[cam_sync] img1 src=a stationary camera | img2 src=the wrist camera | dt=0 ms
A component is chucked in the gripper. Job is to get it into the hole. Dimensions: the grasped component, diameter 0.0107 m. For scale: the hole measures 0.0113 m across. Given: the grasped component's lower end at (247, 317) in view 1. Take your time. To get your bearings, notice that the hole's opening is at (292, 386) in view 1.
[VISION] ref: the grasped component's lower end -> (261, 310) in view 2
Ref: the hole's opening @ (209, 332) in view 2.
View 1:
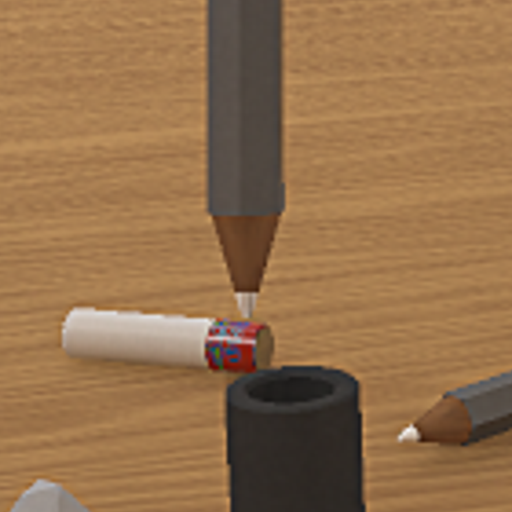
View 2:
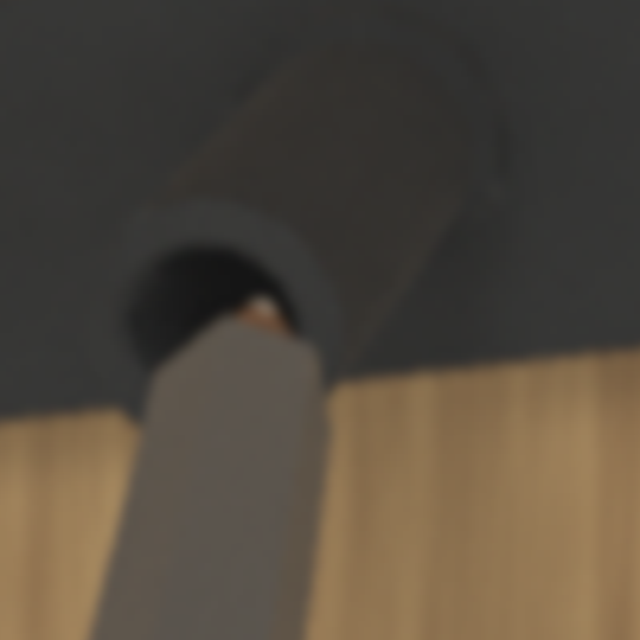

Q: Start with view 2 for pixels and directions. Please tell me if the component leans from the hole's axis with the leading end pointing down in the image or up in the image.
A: up
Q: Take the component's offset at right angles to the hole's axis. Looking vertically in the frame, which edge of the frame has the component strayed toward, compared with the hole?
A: The top edge
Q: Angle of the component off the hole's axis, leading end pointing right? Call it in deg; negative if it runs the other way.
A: -10
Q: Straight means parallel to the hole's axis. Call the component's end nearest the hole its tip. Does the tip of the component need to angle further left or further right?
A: Further right
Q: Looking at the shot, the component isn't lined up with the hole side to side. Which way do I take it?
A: Left
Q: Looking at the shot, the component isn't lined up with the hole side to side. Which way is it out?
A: Right
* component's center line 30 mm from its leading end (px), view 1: (245, 88)
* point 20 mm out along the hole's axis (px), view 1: (285, 238)
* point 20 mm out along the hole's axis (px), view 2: (122, 437)
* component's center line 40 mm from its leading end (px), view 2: (204, 613)
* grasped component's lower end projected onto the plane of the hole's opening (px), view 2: (293, 271)
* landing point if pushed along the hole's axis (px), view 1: (250, 377)
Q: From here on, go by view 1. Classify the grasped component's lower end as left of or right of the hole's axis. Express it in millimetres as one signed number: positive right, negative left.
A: -5.4
